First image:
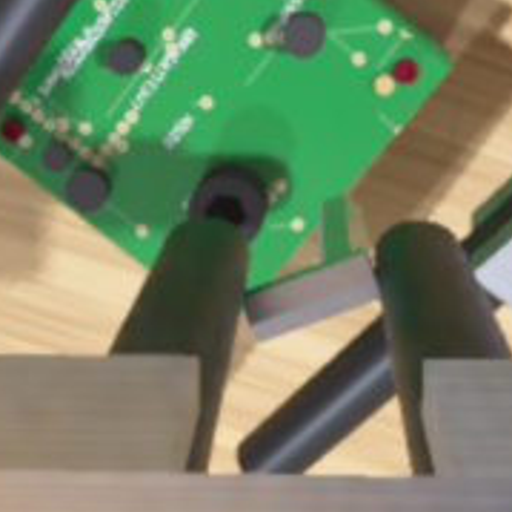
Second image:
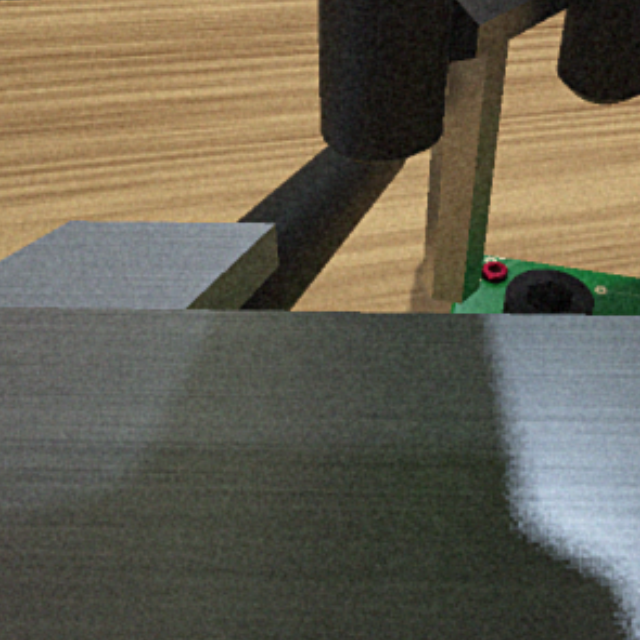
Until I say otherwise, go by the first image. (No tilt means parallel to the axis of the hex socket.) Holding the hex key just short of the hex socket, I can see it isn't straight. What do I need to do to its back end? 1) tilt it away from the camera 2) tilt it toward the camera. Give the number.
1
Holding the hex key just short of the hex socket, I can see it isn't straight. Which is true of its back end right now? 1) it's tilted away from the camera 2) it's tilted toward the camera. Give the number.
2
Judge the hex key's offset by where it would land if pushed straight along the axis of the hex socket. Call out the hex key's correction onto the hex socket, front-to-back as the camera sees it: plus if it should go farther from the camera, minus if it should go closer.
+8.6 mm
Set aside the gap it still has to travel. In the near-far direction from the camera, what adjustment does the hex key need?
Move it farther from the camera.
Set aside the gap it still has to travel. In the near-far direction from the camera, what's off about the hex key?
It's too near the camera.
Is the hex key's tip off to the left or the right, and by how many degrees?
The left, 2°
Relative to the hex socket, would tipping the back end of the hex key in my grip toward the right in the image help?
No
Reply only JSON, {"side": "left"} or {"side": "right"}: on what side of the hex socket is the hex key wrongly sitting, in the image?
{"side": "right"}
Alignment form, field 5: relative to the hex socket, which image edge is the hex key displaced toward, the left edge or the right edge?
Right edge
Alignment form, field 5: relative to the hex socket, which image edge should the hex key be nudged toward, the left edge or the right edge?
Left edge
